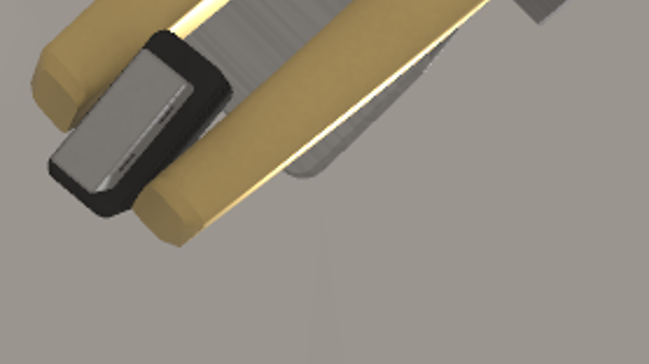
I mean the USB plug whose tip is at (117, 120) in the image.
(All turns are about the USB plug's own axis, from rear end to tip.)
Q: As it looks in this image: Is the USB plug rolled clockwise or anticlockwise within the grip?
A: Anticlockwise
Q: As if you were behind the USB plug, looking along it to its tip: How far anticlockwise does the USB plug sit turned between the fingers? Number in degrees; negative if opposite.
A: -8
